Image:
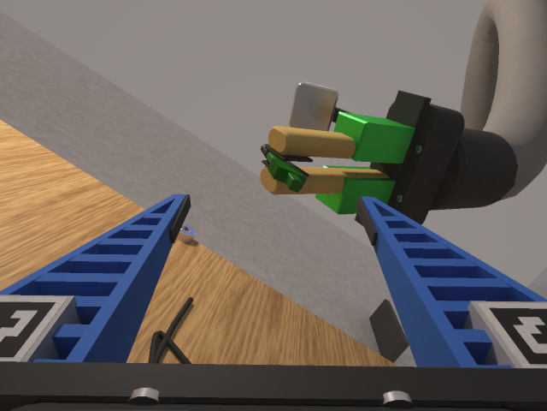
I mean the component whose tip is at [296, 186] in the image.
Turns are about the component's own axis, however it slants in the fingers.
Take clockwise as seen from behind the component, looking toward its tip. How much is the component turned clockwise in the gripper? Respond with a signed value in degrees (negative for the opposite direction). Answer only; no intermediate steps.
-14
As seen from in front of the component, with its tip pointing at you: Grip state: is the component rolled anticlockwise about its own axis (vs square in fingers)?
No
